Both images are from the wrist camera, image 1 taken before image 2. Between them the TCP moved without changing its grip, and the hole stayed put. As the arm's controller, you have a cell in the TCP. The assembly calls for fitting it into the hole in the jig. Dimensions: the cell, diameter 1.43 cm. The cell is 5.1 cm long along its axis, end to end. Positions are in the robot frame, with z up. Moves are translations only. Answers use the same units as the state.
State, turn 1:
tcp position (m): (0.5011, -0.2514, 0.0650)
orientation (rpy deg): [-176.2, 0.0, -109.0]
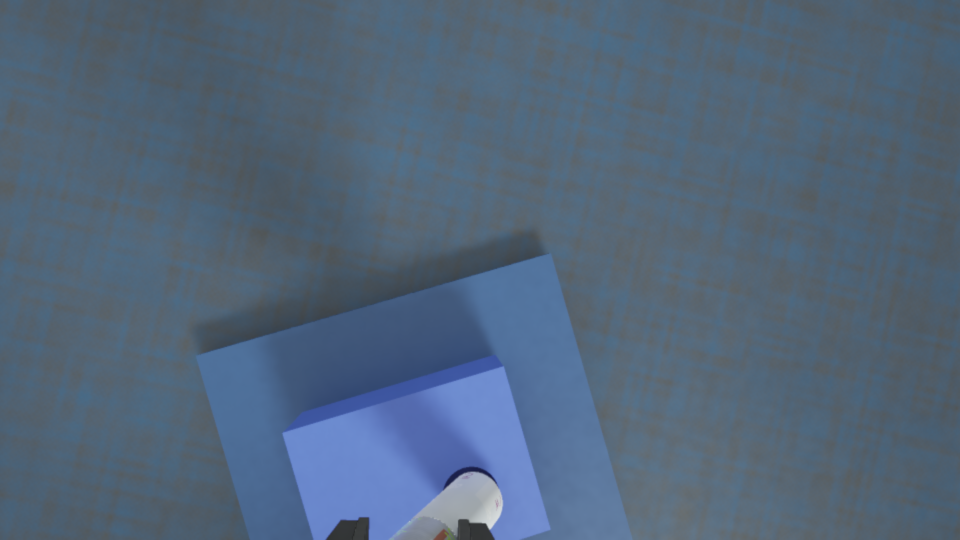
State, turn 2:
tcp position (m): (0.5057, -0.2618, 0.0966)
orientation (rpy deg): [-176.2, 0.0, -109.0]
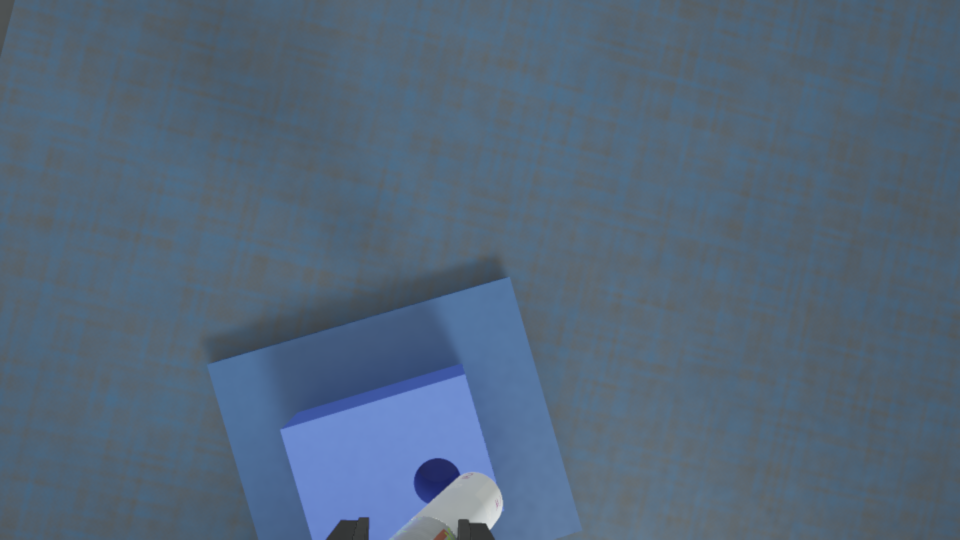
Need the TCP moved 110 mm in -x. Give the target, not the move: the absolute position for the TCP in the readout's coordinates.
(0.3957, -0.2618, 0.0966)
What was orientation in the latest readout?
[-176.2, 0.0, -109.0]
